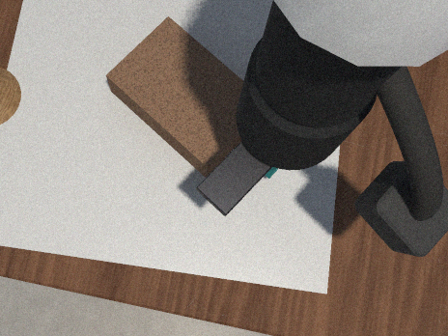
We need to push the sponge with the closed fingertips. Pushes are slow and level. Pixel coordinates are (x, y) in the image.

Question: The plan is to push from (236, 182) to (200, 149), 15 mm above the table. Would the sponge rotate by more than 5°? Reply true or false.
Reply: true
